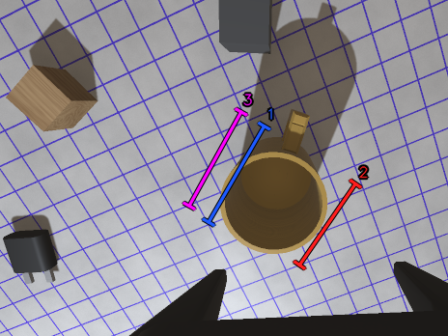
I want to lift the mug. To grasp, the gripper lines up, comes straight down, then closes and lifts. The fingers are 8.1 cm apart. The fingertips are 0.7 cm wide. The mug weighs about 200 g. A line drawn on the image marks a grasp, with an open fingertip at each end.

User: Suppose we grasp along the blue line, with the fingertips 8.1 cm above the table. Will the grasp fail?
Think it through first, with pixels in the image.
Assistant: Open fingertips: (208, 222) and (264, 126)
Way in: clear.
The fingers overlap it by 0.8 cm from their tips.
They only catch its edge, so the first finger pushes it aside.
Answer: Yes.
